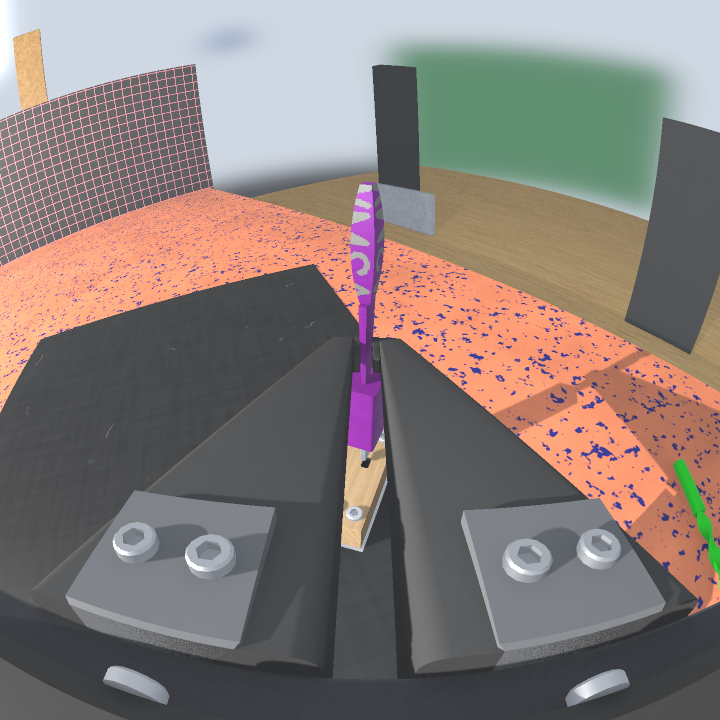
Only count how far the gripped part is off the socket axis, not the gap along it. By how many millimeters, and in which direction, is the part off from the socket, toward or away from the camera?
1.6 mm away from the camera
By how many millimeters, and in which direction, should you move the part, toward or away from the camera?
1.6 mm toward the camera
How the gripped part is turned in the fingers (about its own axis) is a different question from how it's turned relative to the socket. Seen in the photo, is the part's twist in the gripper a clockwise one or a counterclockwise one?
It's a clockwise twist.
